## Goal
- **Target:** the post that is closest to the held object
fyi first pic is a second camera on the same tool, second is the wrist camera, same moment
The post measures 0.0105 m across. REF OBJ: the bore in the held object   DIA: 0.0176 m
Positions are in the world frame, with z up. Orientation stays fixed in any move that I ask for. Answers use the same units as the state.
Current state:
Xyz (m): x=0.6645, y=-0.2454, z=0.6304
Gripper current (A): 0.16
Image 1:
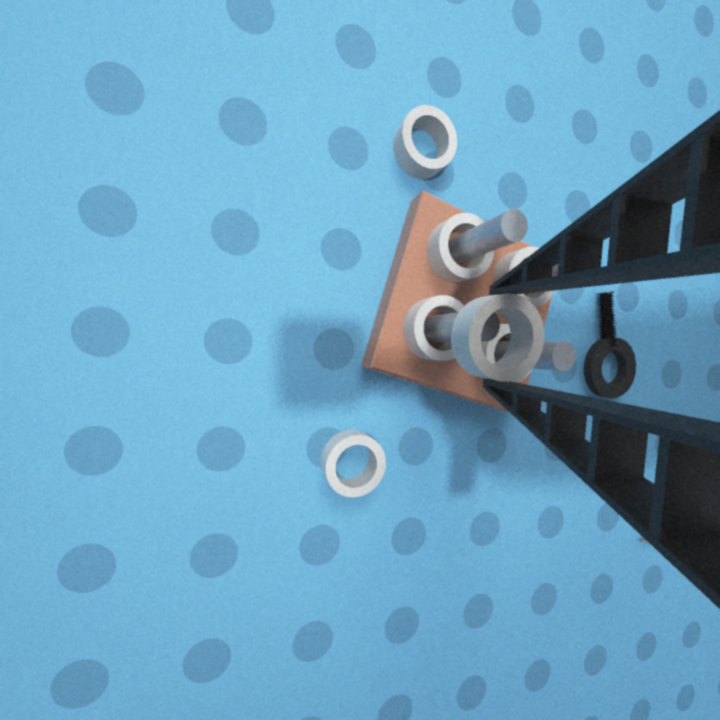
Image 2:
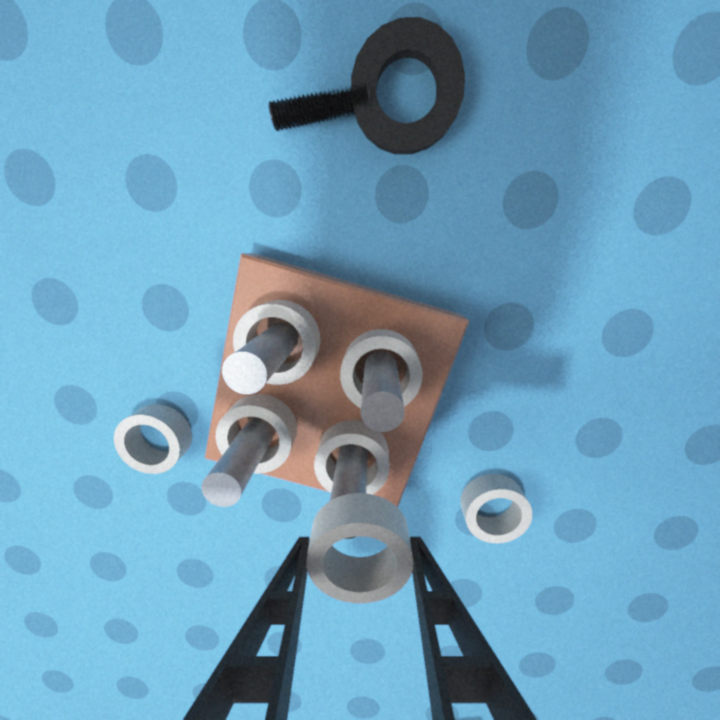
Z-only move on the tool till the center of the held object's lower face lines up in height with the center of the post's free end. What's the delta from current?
x=0.0000, y=0.0000, z=-0.0017

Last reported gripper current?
0.16 A

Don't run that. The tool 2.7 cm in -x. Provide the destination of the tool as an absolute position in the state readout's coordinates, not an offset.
x=0.6375, y=-0.2454, z=0.6304
